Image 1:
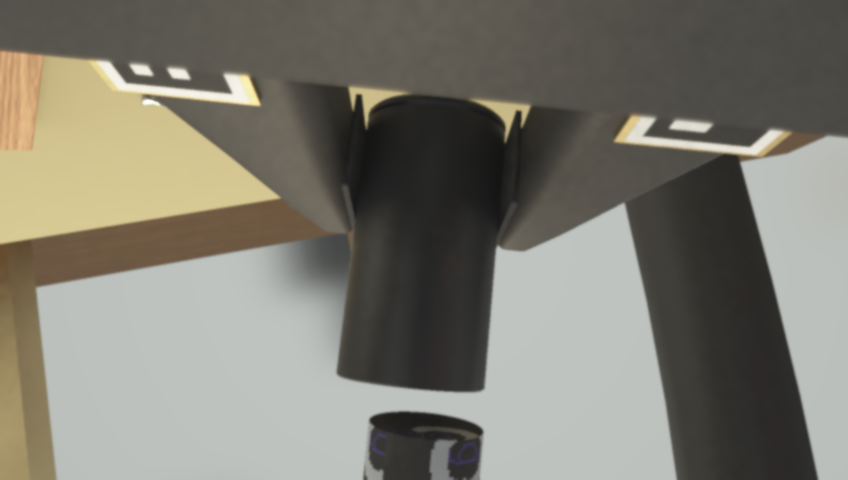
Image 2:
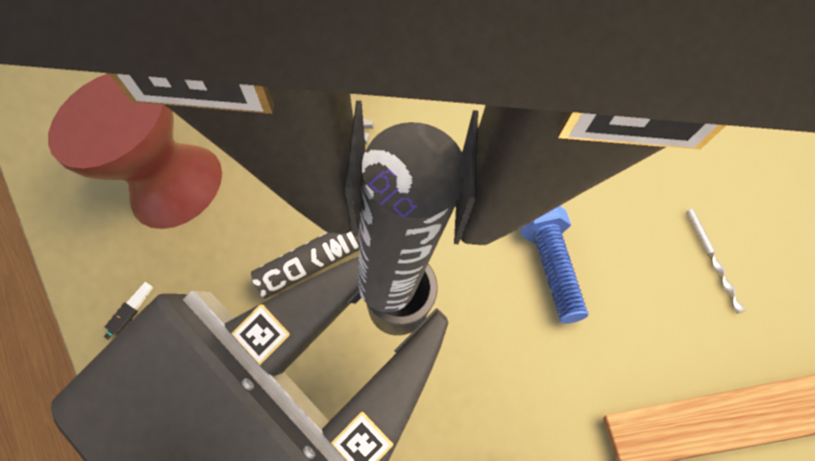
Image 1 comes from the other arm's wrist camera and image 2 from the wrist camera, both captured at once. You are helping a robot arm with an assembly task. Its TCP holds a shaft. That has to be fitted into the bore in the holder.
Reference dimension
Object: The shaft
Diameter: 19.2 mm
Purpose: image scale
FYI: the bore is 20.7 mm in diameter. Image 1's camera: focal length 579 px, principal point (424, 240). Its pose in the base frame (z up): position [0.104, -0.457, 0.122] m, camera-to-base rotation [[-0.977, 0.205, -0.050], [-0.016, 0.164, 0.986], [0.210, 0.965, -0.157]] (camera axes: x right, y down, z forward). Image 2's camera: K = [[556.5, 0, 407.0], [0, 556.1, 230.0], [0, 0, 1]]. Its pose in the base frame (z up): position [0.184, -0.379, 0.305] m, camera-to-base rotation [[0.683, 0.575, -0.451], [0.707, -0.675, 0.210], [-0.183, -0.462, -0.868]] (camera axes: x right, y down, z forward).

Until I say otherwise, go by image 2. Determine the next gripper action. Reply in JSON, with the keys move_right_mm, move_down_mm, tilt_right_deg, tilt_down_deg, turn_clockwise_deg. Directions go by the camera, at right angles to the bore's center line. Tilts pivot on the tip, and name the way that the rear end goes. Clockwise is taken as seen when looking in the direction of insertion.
{"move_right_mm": 4.7, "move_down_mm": 0.0, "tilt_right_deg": -3, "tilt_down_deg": 4, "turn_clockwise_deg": 0}

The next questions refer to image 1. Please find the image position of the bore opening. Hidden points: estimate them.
(410, 382)

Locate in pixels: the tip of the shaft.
(426, 424)

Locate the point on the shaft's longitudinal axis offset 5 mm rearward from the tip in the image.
(423, 455)

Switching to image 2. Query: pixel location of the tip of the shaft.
(386, 283)

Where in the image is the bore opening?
(400, 287)

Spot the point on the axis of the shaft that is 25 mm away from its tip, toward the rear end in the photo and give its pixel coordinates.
(391, 263)

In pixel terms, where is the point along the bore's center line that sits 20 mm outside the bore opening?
(402, 276)

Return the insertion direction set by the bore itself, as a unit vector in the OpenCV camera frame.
[-0.04, 0.26, 0.96]

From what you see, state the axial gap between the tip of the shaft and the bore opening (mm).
6

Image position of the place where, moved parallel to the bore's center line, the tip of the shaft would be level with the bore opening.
(386, 286)

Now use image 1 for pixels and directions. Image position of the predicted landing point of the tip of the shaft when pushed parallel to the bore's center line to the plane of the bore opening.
(430, 386)
